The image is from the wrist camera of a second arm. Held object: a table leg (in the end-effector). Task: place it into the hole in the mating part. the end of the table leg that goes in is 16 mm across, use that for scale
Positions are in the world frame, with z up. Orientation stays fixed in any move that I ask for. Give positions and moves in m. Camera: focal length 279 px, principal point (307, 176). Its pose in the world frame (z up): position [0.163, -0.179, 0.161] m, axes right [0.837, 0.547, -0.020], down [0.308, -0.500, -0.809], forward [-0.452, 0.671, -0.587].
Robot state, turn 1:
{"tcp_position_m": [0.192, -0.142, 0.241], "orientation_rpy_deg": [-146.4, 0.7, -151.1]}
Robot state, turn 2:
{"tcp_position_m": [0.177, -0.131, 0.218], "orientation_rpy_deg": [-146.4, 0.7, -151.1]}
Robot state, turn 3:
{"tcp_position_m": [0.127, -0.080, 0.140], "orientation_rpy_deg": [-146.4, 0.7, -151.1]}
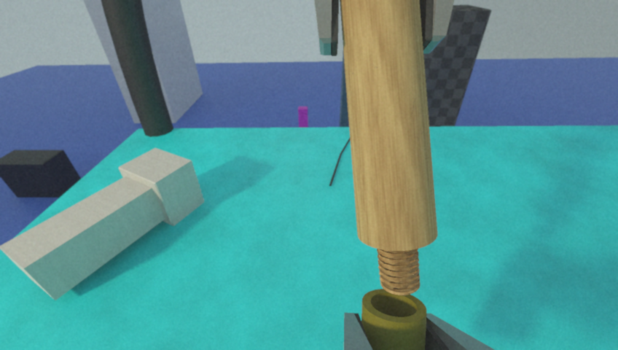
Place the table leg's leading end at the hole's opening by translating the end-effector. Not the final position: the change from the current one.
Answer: [0.001, -0.009, -0.002]
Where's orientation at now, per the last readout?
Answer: [-146.4, 0.7, -151.1]
